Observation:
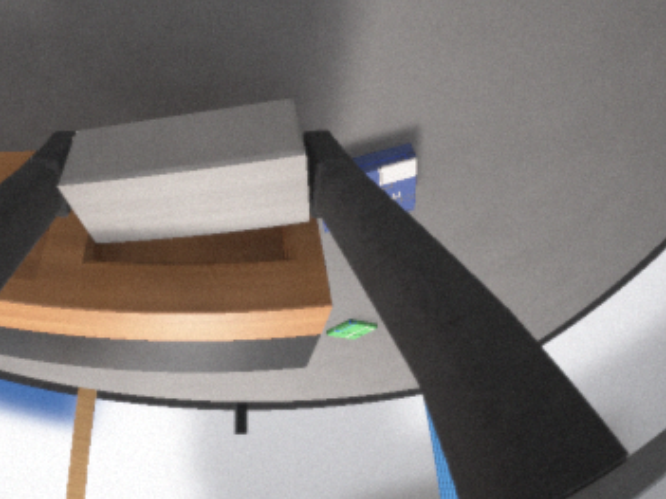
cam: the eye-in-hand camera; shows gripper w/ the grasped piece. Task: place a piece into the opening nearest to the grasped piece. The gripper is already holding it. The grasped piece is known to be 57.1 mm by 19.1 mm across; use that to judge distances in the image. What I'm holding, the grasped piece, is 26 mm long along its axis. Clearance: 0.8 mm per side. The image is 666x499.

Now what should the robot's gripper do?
Swing the piece's tail end 7.6° to the right, pivoting on its leading end. Shift the piece 4.4 mm to the left and 3.3 mm further from the camera. Then slide it straight in.
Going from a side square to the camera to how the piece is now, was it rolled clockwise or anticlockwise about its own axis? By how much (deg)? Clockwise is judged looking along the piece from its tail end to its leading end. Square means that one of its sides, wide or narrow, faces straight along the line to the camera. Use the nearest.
17.2° clockwise
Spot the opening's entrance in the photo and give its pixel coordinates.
[188, 229]
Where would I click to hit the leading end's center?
[199, 208]
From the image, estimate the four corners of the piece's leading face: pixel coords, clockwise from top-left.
[111, 194], [296, 171], [305, 220], [101, 242]
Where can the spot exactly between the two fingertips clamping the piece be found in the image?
[190, 158]
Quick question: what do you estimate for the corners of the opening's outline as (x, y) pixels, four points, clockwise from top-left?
[100, 204], [281, 198], [289, 254], [89, 257]
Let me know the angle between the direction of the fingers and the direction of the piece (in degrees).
71.1
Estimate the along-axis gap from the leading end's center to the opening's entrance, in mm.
13.9
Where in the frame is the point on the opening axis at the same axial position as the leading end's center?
[182, 201]
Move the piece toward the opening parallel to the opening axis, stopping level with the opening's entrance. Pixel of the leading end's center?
[203, 236]
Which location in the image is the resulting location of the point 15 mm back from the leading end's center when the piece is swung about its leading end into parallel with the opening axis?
[194, 171]
